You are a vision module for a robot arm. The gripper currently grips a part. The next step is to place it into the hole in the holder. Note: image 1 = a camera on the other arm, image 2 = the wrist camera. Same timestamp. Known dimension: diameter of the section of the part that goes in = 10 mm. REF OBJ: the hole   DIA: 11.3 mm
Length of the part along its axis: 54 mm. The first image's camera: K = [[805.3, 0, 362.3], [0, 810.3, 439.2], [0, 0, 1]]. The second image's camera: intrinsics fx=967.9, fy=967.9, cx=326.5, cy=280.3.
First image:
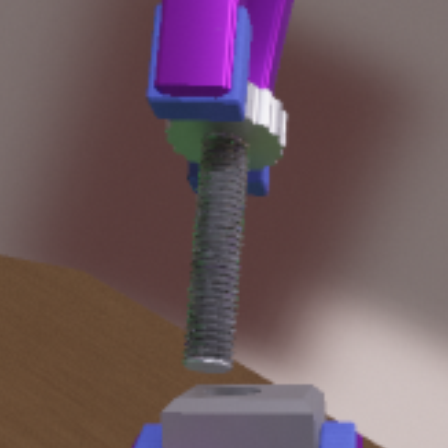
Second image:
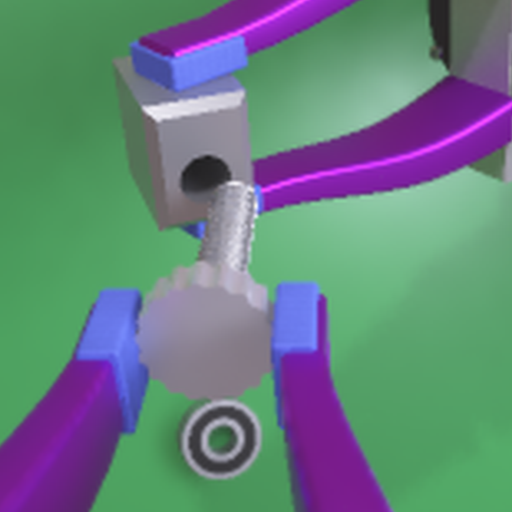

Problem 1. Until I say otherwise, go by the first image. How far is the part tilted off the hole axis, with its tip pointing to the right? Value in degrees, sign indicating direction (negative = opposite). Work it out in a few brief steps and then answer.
Tip at (207, 367)
30 mm back along its center line: (219, 221)
If it were straight, that would be at (200, 206)
The difference has a component of 18.0 px to the right
At about 5.25 px/mm, that's 18.0 / 5.25 = 3.4 mm
Its back end leans asin(3.4 / 30) = 7° that way, so its tip points to the left
So: -7
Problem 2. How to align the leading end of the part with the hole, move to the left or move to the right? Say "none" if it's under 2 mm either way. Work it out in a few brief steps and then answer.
Tip at (207, 367), hole at (232, 391)
Gap along the axis ≈ 5.3 mm
Pushed straight in, it lands at (208, 394)
Its miss has a component of 23.6 px to the left
Scale that way ≈ 5.1 px/mm
Offset = 23.6 / 5.1 = 4.6 mm
So: Right
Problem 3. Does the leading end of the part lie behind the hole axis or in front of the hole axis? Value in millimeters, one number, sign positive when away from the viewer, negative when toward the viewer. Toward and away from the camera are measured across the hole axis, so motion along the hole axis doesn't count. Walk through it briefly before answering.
The first image: tip at (207, 367), hole at (232, 391)
The second image: tip at (234, 201), hole at (205, 179)
Let g be the gap along the axis, d the offset away from the first image's camera, and s the offset to the right in the first image
s ≈ -4.6 mm
In the first image it looks 4.7 mm out along the axis: 0.99 g + 0.16 d = 4.7
In the second image it looks 2.7 mm across the axis (right is positive): -0.98 d + 0.19 s = 2.7
Solving: g = 5.3 mm, d = -3.6 mm
So: -3.6
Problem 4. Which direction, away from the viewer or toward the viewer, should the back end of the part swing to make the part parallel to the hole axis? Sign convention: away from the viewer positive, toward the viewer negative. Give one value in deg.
-21
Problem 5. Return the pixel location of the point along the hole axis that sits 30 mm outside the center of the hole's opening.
(226, 237)
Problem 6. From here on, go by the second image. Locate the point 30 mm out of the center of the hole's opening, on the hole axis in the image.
(247, 244)
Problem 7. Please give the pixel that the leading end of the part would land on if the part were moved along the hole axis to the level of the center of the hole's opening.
(227, 190)
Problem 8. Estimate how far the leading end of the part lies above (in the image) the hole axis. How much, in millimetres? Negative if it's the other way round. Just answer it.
-3.6
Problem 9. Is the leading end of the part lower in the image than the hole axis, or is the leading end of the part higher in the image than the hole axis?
Lower
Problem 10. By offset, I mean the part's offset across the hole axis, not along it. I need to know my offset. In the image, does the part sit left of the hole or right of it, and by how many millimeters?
Right of it, 4.7 mm
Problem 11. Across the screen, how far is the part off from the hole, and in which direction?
4.7 mm to the right
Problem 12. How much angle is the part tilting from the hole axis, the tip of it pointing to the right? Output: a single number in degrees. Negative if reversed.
22
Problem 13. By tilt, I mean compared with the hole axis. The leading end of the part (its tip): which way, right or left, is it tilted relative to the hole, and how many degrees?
Right, 22°
